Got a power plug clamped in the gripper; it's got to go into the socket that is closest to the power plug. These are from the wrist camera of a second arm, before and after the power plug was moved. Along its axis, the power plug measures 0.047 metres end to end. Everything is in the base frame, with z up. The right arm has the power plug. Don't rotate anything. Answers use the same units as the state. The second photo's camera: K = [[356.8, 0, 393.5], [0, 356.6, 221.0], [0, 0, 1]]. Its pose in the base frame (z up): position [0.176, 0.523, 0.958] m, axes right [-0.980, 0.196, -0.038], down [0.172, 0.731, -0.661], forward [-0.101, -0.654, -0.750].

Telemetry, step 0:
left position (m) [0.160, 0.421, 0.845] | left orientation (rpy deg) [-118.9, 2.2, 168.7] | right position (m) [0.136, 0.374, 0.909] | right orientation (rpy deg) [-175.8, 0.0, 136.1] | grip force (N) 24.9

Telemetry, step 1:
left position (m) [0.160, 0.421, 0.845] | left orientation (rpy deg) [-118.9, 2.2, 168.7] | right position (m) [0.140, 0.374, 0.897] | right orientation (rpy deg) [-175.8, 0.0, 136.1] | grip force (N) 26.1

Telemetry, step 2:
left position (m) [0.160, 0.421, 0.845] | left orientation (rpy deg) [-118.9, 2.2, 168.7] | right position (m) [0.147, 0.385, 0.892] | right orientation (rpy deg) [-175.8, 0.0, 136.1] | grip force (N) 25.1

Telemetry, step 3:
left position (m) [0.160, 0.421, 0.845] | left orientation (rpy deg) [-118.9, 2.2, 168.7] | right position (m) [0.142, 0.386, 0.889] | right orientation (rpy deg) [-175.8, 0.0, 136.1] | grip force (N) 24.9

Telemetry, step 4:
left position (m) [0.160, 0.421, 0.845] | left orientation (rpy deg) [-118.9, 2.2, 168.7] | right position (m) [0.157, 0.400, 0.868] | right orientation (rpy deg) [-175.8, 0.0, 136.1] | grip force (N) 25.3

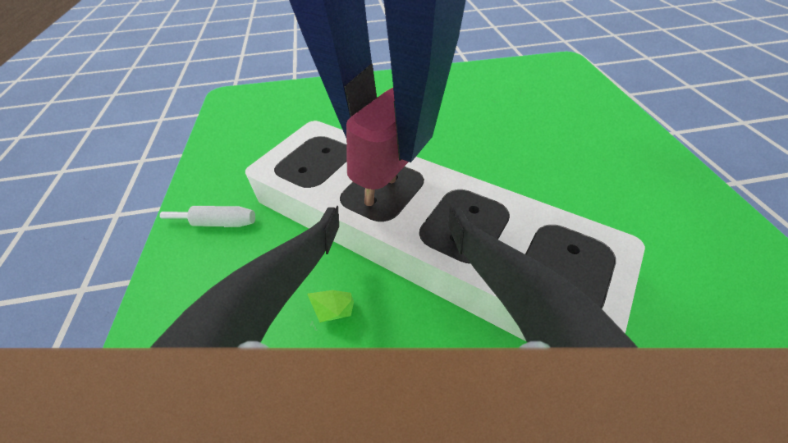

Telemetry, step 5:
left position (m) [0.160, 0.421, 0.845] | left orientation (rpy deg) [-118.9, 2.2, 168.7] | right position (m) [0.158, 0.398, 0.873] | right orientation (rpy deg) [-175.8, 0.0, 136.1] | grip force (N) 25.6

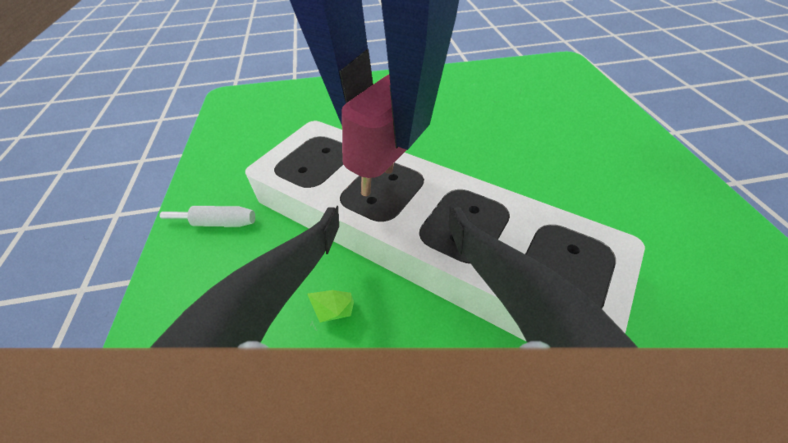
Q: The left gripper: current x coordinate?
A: 0.160 m
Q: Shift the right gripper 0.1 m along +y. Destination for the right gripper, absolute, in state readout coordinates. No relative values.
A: [0.158, 0.498, 0.873]
